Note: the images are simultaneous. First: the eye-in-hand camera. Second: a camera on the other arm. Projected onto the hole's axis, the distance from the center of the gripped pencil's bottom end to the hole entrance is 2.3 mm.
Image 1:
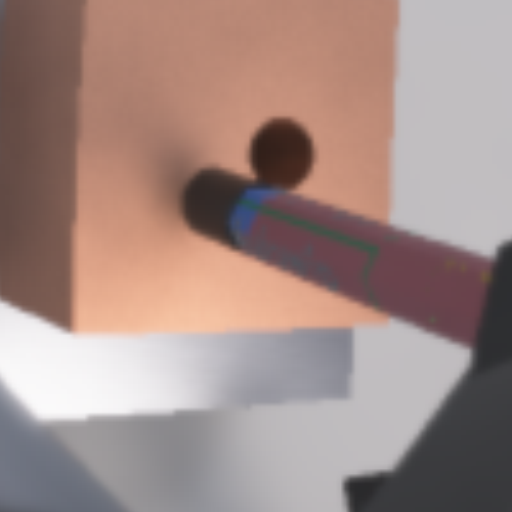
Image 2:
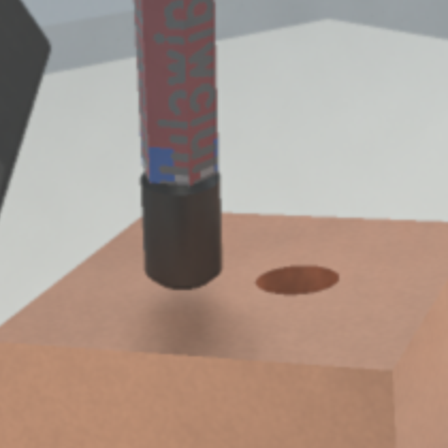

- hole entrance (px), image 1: [282, 154]
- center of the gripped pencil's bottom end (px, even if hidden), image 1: [207, 200]
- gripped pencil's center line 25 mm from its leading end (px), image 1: [312, 240]
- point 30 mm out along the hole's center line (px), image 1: [396, 157]
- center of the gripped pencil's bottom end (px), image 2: [184, 275]
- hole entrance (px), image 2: [297, 279]
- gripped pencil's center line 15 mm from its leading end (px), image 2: [179, 158]
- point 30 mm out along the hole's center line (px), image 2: [281, 30]
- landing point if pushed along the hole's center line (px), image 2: [185, 293]
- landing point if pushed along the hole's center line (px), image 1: [201, 200]

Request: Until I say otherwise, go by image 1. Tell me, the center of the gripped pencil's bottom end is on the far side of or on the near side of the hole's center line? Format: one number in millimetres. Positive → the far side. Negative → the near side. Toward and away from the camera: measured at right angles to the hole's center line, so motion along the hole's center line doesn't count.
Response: -11.6

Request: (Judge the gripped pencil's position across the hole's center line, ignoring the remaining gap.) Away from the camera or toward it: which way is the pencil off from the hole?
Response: toward

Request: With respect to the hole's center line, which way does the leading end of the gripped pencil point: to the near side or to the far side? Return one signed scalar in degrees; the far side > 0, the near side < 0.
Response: -6.3

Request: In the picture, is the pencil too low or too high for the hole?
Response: It's too low in the picture.

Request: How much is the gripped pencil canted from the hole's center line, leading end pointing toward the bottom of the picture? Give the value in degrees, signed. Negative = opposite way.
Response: -7.9
